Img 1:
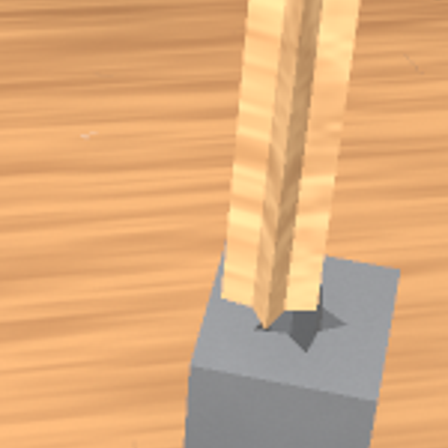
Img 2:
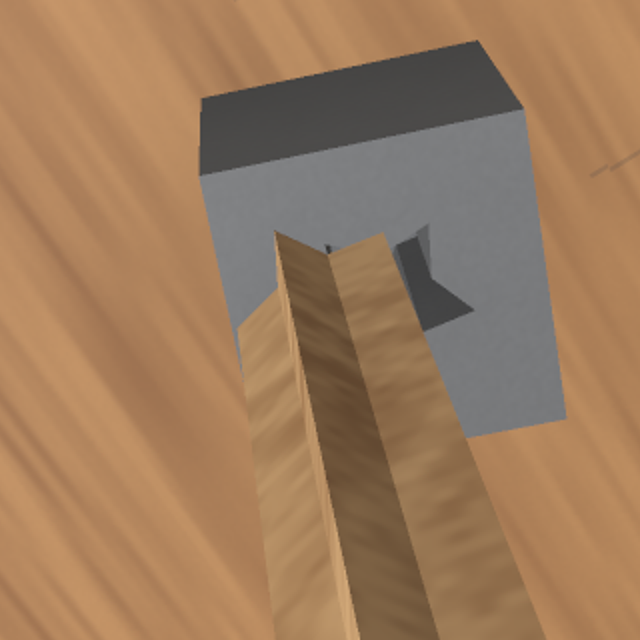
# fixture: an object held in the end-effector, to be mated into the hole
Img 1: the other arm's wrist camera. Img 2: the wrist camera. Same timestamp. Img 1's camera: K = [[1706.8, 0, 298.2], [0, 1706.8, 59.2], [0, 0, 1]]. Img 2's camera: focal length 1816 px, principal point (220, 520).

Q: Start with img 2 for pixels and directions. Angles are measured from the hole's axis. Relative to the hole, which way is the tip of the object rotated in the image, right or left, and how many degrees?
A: Left, 1.7 degrees
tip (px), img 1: (270, 293)
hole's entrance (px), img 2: (388, 301)
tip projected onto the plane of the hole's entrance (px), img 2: (318, 267)
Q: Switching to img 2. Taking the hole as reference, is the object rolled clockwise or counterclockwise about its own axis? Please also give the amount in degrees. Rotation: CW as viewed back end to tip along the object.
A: clockwise, 13.3 deg
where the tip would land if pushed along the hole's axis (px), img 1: (265, 336)
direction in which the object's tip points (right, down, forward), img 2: [-0.03, -0.43, 0.90]
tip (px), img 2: (324, 303)
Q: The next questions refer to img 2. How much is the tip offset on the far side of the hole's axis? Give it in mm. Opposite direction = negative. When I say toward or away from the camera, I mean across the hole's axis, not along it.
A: -4.7
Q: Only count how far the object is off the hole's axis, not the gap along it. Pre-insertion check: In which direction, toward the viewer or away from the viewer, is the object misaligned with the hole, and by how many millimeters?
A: Toward the viewer, 4.7 mm
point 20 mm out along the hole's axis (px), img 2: (409, 379)
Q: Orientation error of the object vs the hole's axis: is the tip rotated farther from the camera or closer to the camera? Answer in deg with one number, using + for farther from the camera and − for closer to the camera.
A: 0.0
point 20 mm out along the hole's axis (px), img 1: (310, 229)
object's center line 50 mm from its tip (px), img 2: (392, 558)
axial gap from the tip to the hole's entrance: 10.2 mm
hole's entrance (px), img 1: (299, 315)
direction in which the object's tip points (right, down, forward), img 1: [-0.09, 0.79, 0.60]
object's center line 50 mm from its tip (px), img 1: (299, 41)
